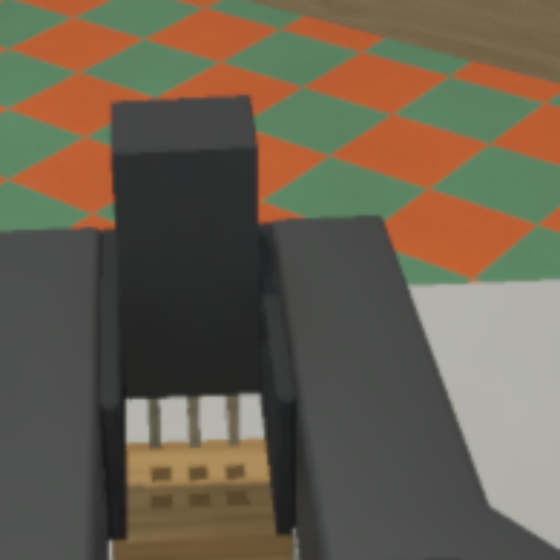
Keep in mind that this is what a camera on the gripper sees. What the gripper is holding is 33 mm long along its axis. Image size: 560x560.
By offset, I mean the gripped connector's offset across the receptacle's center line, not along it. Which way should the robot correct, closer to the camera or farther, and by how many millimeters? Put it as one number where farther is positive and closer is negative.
+1 mm
